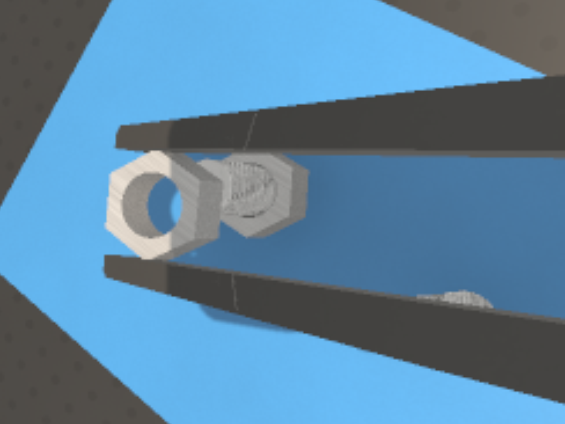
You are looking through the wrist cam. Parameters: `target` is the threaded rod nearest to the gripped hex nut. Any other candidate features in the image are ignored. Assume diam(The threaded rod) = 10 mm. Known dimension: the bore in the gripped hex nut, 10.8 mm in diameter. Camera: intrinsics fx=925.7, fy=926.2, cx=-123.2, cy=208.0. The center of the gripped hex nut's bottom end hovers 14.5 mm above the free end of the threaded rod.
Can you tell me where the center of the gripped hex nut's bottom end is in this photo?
[176, 205]

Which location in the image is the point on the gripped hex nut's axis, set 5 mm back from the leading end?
[161, 205]

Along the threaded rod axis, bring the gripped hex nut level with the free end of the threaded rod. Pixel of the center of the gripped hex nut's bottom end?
[214, 208]

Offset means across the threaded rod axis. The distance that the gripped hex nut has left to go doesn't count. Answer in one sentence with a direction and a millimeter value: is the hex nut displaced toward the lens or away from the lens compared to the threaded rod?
It is displaced 2.1 mm toward the lens.

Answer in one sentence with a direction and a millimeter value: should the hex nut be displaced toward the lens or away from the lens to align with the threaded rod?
It should be displaced 2.1 mm away from the lens.

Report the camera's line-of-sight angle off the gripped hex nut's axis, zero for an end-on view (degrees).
27.6

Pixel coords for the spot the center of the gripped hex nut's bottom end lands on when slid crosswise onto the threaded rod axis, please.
[167, 181]

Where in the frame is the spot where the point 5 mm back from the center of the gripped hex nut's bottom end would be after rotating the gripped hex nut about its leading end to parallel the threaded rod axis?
[161, 204]

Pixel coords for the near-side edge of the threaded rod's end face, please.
[231, 187]

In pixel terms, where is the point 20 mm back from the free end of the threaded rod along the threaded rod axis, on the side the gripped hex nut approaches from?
[151, 179]

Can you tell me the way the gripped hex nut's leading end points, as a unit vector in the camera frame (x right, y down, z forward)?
[0.71, 0.01, 0.70]

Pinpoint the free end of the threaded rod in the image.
[205, 185]
